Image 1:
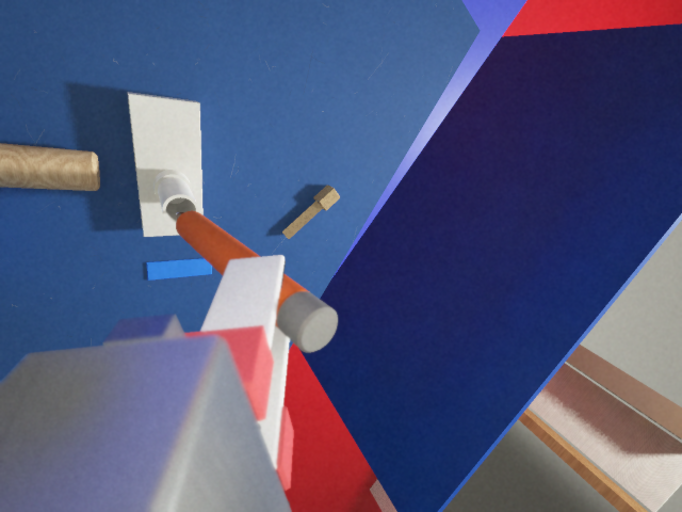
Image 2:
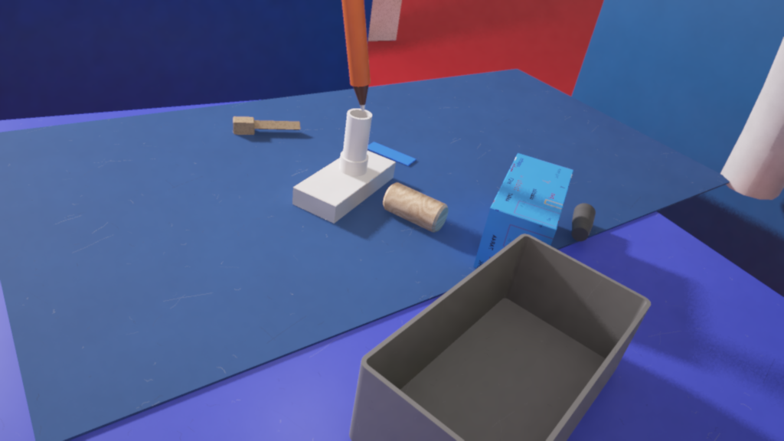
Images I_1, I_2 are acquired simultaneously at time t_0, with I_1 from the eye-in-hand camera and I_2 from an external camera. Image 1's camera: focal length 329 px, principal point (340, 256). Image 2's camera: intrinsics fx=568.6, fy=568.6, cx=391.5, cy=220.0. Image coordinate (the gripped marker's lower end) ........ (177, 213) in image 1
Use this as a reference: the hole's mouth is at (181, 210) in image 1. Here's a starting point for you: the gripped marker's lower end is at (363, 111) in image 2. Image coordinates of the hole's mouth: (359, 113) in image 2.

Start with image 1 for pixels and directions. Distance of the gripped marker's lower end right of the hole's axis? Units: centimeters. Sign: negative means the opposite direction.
-0.26
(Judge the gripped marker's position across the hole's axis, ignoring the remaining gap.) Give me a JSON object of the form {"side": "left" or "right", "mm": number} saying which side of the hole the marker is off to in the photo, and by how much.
{"side": "left", "mm": 2.6}
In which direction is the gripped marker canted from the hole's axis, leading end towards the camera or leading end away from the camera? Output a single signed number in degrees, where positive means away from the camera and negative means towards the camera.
1
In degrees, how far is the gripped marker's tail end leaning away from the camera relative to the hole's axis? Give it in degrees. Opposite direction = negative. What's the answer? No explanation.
-1
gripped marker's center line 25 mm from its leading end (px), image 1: (192, 225)
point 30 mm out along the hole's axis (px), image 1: (188, 229)
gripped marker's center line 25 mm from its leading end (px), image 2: (360, 82)
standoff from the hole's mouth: 0.31 cm
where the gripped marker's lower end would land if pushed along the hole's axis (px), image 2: (362, 114)
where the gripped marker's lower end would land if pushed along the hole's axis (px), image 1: (176, 212)
